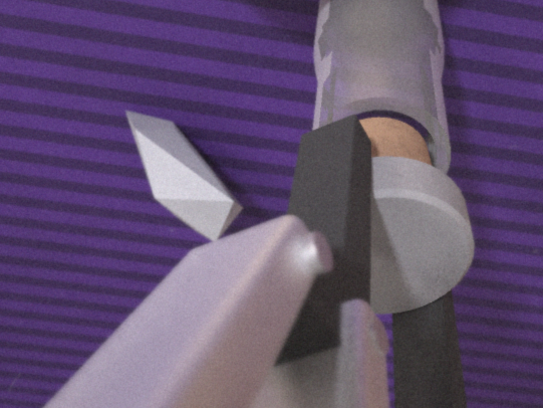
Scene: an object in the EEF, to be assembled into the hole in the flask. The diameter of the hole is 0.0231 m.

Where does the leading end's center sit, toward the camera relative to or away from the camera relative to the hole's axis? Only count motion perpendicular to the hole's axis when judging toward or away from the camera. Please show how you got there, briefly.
Leading end at (376, 159), hole at (380, 157)
Gap along the axis ≈ 1.9 mm
Pushed straight in, it lands at (376, 154)
Its miss has a component of 3.3 px toward the camera
Scale that way ≈ 3.96 px/mm
Offset = 3.3 / 3.96 = 0.8 mm
So: Toward
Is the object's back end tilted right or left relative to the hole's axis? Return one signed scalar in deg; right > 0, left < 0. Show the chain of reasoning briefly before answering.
Leading end at (376, 159)
20 mm back along its center line: (383, 228)
If it were straight, that would be at (377, 224)
The difference has a component of 5.8 px right
At about 5.48 px/mm, that's 5.8 / 5.48 = 1.1 mm
Its back end leans asin(1.1 / 20) = 3° that way, so its leading end points left
So: 3
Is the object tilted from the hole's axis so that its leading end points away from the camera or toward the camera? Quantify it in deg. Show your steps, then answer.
If it were straight, the object would be seen about 36° from end-on
It's seen about 39° from end-on
Its back end leans 39 - 36 = 3° away from the camera, so its leading end points toward the camera
So: 3° toward
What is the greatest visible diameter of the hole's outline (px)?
112
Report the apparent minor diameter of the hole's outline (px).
91
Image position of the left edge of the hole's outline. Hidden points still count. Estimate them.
(324, 158)
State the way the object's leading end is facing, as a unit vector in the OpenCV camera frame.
[-0.05, -0.65, 0.76]
